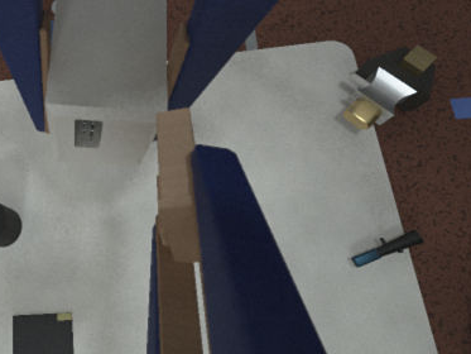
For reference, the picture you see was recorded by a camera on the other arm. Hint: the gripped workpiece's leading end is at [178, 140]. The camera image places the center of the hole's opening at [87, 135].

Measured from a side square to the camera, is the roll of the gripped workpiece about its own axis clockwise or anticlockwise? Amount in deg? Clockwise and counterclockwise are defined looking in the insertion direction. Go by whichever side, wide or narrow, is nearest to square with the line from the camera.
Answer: Anticlockwise, 4°
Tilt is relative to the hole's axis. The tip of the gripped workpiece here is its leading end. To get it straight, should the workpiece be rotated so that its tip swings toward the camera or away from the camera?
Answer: Toward the camera
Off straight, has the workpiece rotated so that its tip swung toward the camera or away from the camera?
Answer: Away from the camera
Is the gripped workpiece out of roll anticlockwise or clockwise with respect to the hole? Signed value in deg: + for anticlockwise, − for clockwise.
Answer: 21
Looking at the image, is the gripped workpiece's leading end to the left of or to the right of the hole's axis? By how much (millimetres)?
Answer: Right, 24.1 mm
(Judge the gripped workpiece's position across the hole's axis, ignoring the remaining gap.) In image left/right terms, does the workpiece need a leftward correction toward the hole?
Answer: Yes
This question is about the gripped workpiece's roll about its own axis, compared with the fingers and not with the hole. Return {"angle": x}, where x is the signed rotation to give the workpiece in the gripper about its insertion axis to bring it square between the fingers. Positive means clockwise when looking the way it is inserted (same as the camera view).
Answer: {"angle": 26}
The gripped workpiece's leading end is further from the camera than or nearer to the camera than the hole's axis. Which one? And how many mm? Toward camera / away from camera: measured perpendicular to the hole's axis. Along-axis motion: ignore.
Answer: Nearer, 18.1 mm
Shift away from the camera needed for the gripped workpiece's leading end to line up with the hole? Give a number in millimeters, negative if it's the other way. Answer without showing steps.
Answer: 18.1
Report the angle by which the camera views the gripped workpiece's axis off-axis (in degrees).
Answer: 47°
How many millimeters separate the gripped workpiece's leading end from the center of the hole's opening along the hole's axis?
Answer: 8.5 mm
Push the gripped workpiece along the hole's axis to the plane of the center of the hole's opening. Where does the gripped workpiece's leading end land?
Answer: [178, 108]
